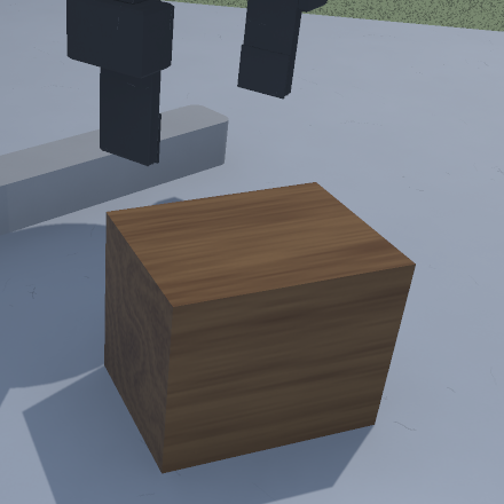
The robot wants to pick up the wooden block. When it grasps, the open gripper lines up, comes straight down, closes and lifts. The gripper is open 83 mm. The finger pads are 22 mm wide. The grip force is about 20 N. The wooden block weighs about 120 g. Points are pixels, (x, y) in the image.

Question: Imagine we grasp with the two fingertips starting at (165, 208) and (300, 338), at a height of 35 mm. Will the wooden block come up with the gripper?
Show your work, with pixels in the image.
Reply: Way in: a finger hits the wooden block at (348, 266).
Answer: No.
